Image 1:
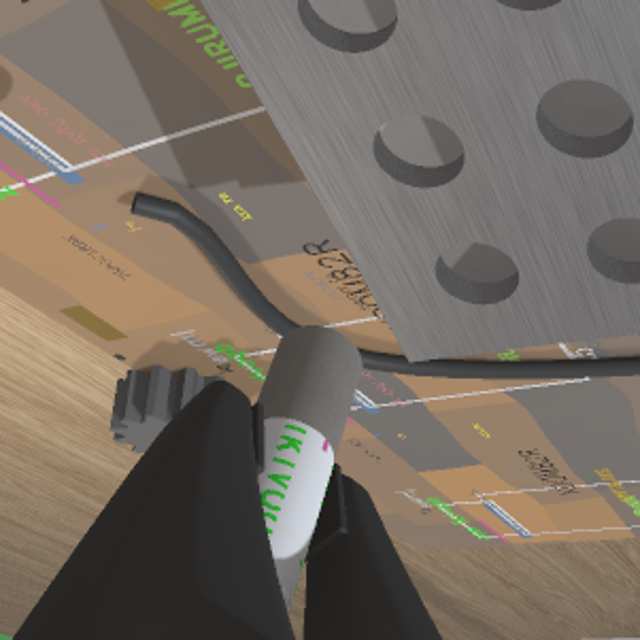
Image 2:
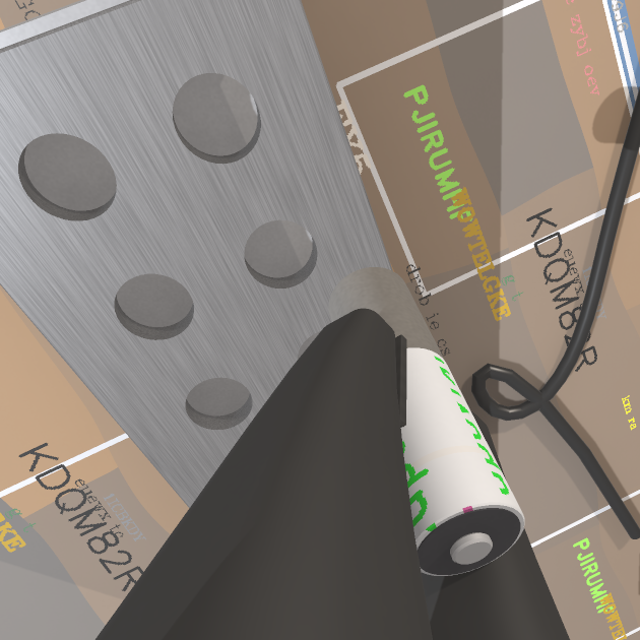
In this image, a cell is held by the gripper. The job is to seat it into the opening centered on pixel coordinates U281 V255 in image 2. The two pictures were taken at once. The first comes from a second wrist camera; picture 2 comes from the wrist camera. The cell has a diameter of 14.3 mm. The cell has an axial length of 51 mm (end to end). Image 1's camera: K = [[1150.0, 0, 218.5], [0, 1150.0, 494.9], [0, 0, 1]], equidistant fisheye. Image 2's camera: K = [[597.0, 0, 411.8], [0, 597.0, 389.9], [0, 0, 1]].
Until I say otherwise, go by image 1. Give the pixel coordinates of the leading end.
[320, 357]
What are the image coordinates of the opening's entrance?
[418, 152]
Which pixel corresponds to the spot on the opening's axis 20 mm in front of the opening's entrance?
[400, 223]
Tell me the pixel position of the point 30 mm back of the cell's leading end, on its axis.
[275, 490]
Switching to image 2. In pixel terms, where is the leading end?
[368, 301]
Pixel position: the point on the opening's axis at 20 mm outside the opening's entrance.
[294, 292]
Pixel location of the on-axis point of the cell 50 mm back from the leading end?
[469, 543]
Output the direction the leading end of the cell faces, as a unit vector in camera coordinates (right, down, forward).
[-0.28, -0.67, 0.69]
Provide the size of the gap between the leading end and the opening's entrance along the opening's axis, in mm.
44 mm
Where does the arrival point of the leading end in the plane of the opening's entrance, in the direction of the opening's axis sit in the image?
[320, 215]
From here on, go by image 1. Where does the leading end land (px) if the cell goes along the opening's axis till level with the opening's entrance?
[371, 185]
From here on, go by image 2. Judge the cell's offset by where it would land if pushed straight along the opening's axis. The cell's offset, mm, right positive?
12 mm
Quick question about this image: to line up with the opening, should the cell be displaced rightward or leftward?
It should be displaced leftward.
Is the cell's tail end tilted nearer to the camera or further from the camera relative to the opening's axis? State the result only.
further
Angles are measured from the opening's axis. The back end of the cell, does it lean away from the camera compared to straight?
Yes
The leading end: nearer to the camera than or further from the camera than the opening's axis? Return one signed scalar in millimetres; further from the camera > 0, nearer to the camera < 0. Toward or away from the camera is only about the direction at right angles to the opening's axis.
-5
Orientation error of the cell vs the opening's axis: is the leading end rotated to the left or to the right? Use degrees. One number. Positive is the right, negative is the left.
3
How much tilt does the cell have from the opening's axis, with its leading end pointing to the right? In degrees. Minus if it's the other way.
3
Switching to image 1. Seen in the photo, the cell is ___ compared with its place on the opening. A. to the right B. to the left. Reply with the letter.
B
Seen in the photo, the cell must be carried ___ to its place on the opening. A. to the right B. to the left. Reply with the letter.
A
